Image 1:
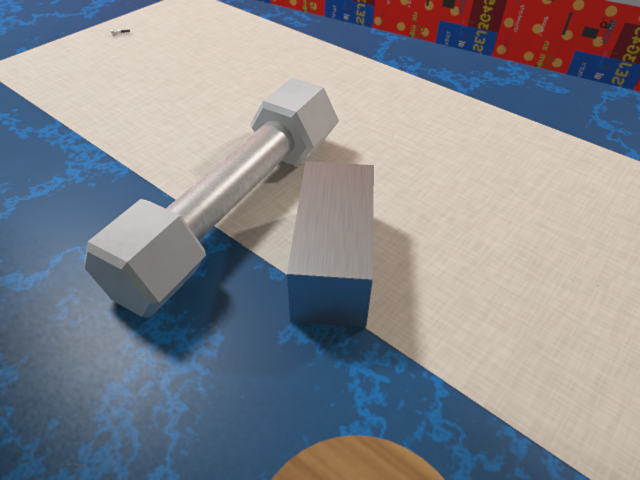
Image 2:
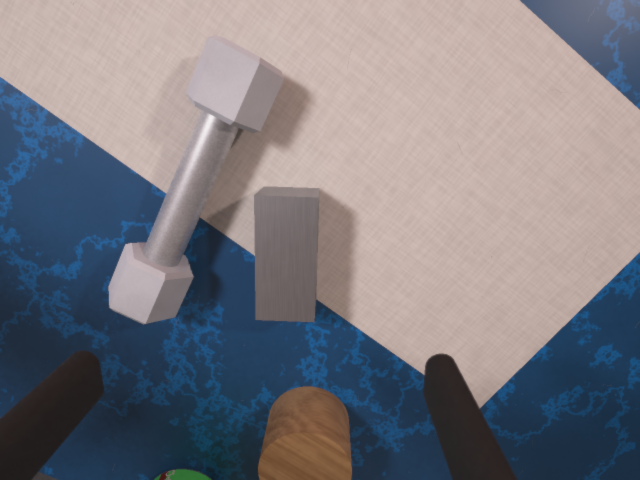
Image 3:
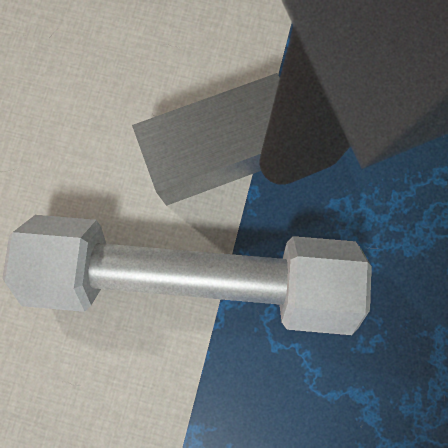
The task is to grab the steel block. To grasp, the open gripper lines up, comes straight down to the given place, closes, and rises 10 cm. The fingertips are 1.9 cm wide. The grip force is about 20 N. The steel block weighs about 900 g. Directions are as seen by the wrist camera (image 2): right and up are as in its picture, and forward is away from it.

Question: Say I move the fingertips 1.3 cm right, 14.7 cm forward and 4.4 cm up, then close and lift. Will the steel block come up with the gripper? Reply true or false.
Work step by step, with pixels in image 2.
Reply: Open fingertips: (233, 242) and (388, 242)
Their height above the table: 0.3 cm
Way in: clear.
The fingers overlap it by 3.5 cm from their tips.
Width at the pads: 3.7 cm
Once gripped, the pads press on it head-on.
Weight: about 900 g
Center of mass: (288, 252), 0.2 cm horizontally from the middle of where it's gripped
The pads can hold that.
Answer: true
